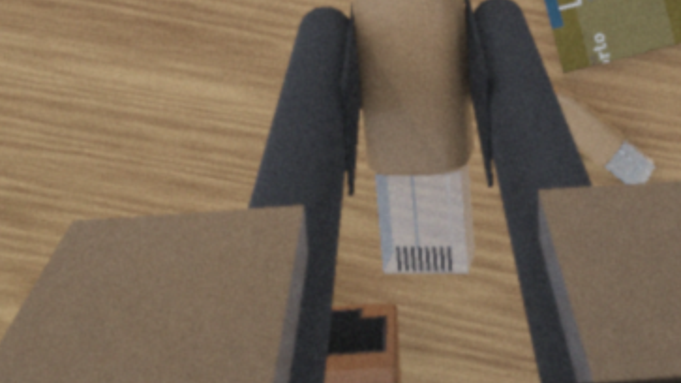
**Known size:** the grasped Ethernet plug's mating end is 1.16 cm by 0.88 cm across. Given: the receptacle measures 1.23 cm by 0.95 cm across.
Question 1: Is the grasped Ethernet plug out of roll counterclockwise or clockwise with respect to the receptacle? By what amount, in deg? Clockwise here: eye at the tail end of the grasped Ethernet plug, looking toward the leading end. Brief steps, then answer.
Across its leading end, its midline runs from (388, 263) to (471, 264)
Matched to the receptacle, that would run from (387, 267) to (471, 260)
So it's rolled about 12° clockwise
=> 12° clockwise

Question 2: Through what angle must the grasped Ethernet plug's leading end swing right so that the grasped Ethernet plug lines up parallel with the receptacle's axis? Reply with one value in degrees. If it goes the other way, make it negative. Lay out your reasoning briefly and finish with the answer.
Leading end at (429, 263)
30 mm back along its center line: (413, 51)
If it were straight, that would be at (418, 56)
The difference has a component of 4.1 px left
At about 7.55 px/mm, that's 4.1 / 7.55 = 0.5 mm
Its tail end leans asin(0.5 / 30) = 1° that way, so its leading end points right
=> -1

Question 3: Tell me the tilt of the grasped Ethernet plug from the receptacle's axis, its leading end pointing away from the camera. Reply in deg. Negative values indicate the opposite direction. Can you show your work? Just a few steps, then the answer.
If it were straight, the grasped Ethernet plug would be seen about 60° from end-on
It's seen about 66° from end-on
Its tail end leans 66 - 60 = 6° away from the camera, so its leading end points towards the camera
=> -6

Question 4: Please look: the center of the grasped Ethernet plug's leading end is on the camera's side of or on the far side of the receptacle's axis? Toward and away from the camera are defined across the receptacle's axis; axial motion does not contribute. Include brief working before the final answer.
Leading end at (429, 263), receptacle at (335, 336)
Gap along the axis ≈ 5.2 mm
Pushed straight in, it lands at (431, 298)
Its miss has a component of 29.5 px away from the camera
Scale that way ≈ 4.14 px/mm
Offset = 29.5 / 4.14 = 7.1 mm
=> Far side
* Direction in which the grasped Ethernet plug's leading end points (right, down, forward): [0.07, 0.99, 0.14]
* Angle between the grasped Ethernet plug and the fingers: 96°
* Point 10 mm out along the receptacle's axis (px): (330, 267)
